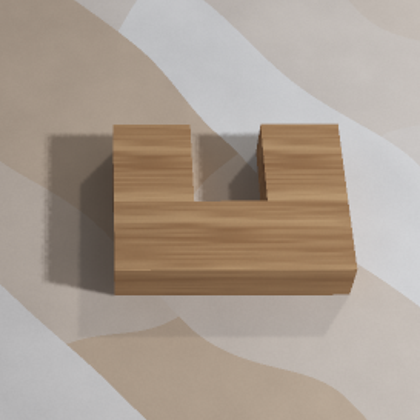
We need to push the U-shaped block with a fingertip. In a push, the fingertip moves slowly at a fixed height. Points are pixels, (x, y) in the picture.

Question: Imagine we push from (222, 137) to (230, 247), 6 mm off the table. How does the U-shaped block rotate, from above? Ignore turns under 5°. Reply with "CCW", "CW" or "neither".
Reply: neither
